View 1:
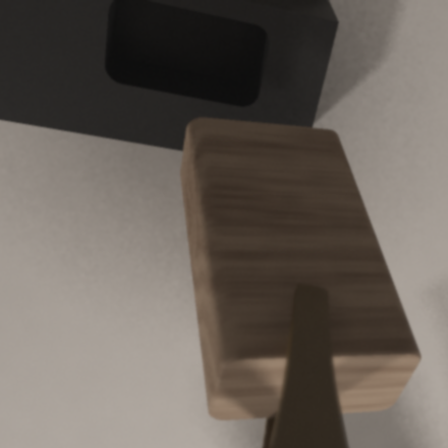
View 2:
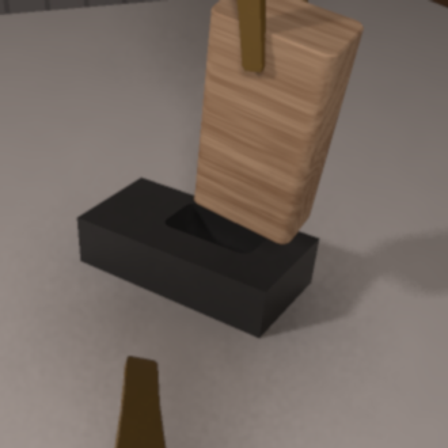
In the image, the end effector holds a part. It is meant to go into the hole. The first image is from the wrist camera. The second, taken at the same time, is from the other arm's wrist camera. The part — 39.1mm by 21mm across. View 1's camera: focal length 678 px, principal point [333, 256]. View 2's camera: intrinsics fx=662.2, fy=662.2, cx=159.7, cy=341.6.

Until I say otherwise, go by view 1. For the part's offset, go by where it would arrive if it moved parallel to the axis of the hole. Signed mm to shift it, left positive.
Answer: 19.3 mm

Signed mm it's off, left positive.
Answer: -19.3 mm

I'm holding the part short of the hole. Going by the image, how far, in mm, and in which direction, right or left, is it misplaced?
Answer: 19.3 mm, right

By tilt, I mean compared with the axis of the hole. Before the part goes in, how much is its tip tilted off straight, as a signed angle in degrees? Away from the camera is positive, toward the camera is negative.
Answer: -12°

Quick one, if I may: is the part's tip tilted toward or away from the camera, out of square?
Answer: Toward

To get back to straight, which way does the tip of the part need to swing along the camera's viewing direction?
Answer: Away from the camera

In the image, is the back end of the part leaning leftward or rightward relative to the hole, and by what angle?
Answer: Rightward, 7°

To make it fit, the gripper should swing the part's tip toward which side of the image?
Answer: Right

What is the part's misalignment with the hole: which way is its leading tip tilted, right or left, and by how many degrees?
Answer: Left, 7 degrees

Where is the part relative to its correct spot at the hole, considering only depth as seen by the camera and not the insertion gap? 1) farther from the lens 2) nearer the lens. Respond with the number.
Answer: 1

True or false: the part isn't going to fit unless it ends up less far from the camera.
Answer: True
